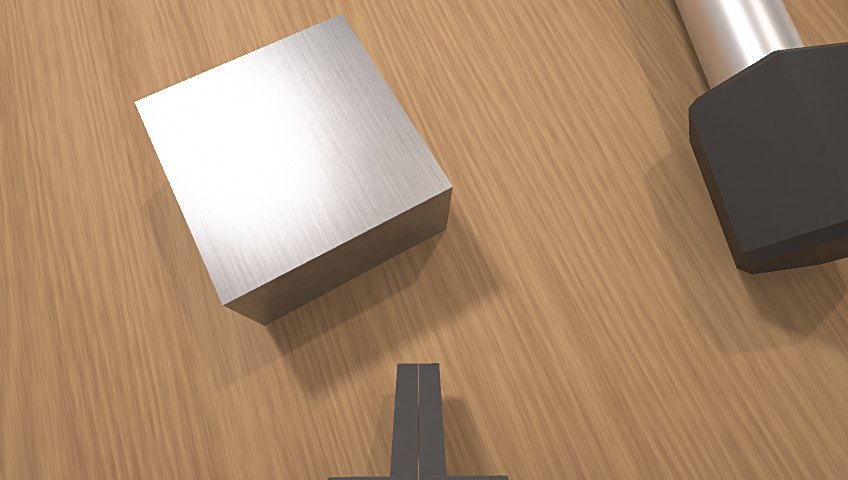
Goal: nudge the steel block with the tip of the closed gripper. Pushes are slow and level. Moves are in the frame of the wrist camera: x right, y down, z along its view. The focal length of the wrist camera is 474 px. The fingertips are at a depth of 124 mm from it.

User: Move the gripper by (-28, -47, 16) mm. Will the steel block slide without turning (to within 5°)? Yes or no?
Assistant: Yes

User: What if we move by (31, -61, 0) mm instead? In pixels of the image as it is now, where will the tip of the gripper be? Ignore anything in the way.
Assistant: (538, 150)
